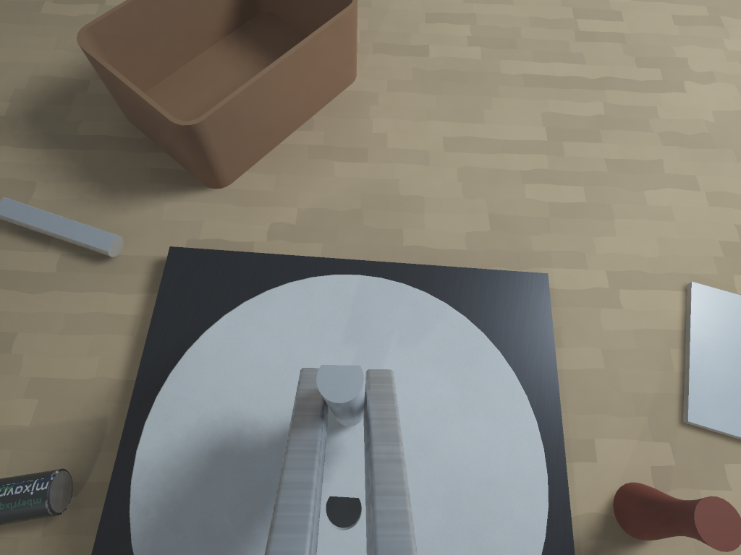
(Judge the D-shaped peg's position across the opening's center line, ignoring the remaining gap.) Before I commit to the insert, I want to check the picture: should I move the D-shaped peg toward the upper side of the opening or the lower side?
Move it toward the lower side in the picture.

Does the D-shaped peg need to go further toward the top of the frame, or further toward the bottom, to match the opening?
Further toward the bottom

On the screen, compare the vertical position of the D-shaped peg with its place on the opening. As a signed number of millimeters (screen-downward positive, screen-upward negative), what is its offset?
-34.5 mm

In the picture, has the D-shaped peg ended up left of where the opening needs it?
No

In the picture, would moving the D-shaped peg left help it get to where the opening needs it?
Yes

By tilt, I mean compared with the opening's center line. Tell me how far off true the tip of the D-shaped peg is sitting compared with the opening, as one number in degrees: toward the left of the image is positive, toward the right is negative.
-2°

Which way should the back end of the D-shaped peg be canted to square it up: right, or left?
It should be canted right.

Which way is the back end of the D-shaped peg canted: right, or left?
It's canted left.

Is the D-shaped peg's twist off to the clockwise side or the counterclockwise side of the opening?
counterclockwise
